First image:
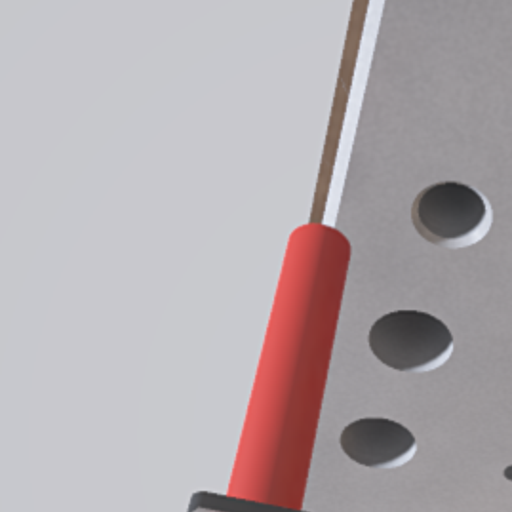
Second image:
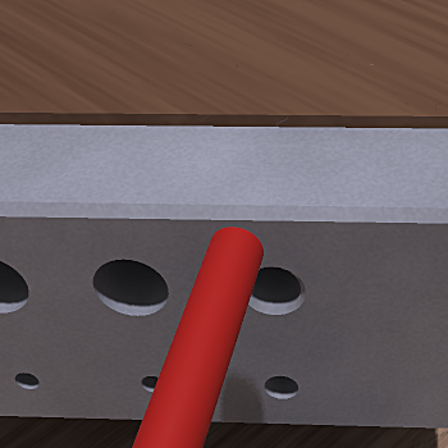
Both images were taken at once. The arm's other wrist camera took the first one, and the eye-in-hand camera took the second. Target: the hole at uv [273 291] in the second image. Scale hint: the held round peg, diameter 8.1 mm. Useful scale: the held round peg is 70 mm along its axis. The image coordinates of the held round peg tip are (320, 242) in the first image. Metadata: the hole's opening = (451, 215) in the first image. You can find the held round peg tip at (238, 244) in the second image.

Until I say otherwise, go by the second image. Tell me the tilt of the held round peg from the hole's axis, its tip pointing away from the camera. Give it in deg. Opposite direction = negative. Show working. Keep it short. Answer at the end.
If it were straight, the held round peg would be seen about 41° from end-on
It's seen about 42° from end-on
Its back end leans 42 - 41 = 1° further from the camera, so its tip points nearer to the camera
=> -1
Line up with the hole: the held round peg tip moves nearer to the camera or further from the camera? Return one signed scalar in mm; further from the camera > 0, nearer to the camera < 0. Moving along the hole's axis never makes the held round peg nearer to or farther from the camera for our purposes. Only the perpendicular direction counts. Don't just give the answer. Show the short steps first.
The second image: tip at (238, 244), hole at (273, 291)
The first image: tip at (320, 242), hole at (451, 215)
Let g be the gap along the axis, d the offset away from the second image's camera, and s the offset to the right in the second image
s ≈ -6.5 mm
In the second image it looks -6.1 mm out along the axis: 0.68 g + 0.73 d + 0.02 s = -6.1
In the first image it looks -16.3 mm across the axis (right is positive): 0.93 d + 0.37 s = -16.3
Solving: g = 7.3 mm, d = -14.9 mm
=> 14.9
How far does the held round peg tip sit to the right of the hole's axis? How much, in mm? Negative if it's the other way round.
-6.5
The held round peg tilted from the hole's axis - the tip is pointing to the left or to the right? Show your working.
Tip at (238, 244)
30 mm back along its center line: (185, 395)
If it were straight, that would be at (210, 397)
The difference has a component of 25.0 px to the left
At about 7.92 px/mm, that's 25.0 / 7.92 = 3.2 mm
Its back end leans asin(3.2 / 30) = 6° that way, so its tip points to the right
=> Right
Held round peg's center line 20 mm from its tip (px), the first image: (294, 362)
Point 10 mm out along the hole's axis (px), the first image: (447, 263)
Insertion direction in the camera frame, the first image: [0.06, -0.74, 0.67]
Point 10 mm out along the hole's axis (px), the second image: (267, 334)
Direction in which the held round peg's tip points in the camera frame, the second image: [0.17, -0.74, 0.66]
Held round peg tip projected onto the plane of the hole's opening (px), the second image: (243, 213)
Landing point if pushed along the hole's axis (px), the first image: (328, 207)
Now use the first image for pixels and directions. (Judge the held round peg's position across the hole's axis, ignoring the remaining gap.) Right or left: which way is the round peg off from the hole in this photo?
It's off to the left.
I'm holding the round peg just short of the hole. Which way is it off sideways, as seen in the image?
Left.
